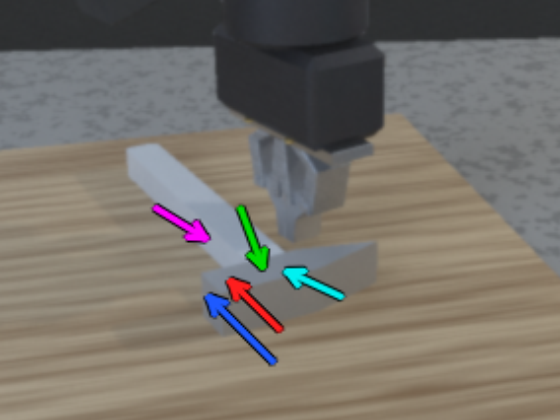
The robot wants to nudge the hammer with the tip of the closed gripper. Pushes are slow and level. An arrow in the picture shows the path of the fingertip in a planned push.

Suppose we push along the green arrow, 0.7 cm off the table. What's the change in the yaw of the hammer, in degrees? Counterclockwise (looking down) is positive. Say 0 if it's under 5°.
24
